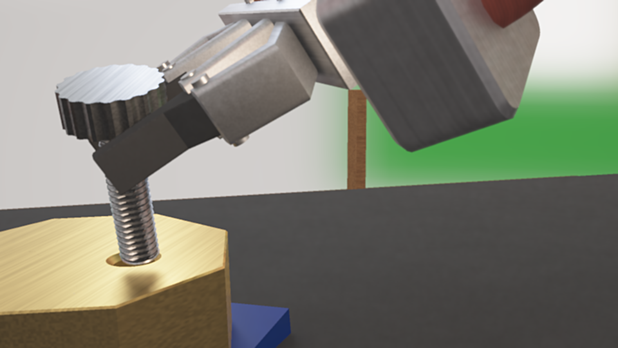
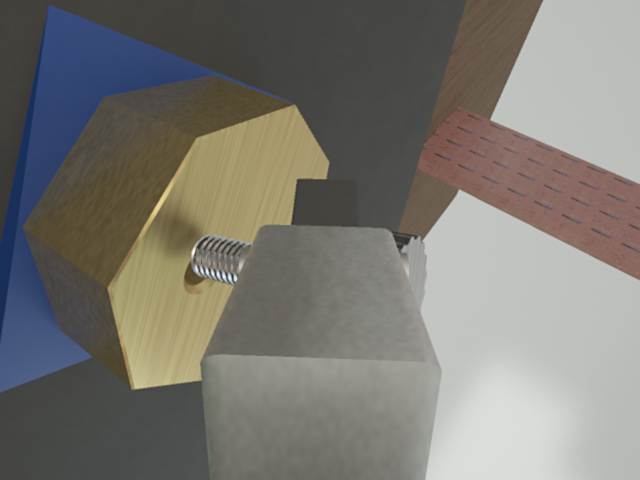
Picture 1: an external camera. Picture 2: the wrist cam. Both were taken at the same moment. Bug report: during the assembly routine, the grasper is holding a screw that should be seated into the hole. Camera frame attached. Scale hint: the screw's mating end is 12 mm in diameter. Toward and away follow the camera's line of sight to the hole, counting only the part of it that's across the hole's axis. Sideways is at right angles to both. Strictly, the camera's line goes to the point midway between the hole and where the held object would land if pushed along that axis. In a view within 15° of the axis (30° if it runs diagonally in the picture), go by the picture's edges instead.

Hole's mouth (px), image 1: [133, 258]
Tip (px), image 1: [140, 255]
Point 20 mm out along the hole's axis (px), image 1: [129, 196]
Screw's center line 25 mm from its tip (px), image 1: [127, 182]
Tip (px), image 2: [206, 255]
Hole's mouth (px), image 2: [206, 268]
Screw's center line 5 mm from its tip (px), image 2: [220, 258]
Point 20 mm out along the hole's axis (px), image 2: [260, 300]
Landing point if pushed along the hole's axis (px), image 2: [196, 249]
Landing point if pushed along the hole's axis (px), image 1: [141, 267]
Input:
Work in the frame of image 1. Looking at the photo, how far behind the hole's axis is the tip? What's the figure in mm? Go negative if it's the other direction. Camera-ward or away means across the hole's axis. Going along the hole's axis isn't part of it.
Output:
-9.5
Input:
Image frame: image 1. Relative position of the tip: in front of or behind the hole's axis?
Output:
In front
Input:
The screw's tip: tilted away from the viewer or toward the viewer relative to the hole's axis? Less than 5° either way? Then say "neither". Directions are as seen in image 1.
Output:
Away
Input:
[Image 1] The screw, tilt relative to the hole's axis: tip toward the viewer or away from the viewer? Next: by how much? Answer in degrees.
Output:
15° away
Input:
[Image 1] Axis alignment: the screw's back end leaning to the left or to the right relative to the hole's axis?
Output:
Left
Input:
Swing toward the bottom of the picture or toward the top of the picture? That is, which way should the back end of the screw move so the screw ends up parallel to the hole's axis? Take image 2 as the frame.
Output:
Down
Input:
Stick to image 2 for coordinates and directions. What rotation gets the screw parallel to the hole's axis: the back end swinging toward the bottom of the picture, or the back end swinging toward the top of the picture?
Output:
Down
